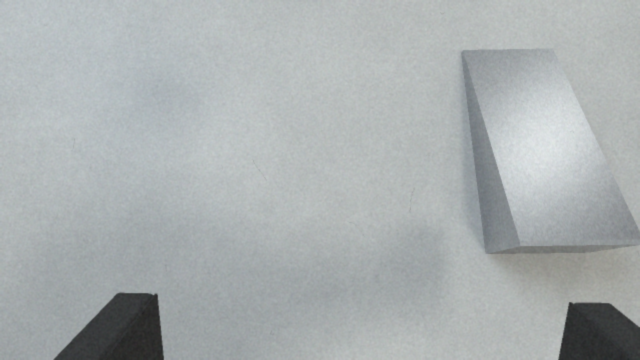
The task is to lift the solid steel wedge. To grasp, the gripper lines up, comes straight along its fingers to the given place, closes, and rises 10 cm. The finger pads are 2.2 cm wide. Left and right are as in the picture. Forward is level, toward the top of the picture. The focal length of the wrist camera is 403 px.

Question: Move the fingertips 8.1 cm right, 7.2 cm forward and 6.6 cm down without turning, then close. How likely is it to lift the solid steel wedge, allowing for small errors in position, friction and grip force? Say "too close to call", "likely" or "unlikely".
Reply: likely

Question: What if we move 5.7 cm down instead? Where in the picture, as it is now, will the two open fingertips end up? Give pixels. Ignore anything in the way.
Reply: (215, 316) and (481, 322)

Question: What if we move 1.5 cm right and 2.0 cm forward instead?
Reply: (220, 253) and (603, 261)

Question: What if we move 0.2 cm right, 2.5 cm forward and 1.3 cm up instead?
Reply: (159, 230) and (582, 238)

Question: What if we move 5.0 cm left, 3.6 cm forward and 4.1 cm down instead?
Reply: (85, 222) and (358, 227)

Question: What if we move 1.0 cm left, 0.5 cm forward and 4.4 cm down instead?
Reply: (180, 306) and (465, 312)

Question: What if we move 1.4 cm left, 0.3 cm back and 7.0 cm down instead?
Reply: (191, 321) and (439, 327)
